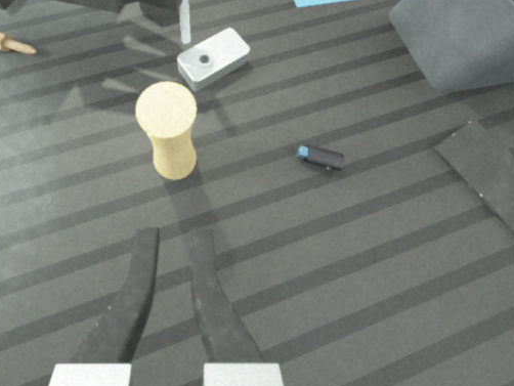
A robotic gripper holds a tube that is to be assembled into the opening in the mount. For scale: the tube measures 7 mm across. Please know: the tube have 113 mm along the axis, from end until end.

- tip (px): [186, 40]
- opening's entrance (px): [204, 59]
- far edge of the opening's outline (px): [204, 54]
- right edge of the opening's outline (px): [209, 59]
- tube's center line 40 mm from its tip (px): [183, 3]
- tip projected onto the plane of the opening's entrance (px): [186, 41]
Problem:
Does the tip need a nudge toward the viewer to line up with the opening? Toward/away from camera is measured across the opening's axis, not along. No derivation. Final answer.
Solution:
yes
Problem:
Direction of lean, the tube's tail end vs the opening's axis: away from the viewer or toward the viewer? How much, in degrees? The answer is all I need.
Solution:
away, 3°
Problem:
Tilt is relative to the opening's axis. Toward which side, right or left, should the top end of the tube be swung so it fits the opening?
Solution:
right
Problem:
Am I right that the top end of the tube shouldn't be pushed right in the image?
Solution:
No
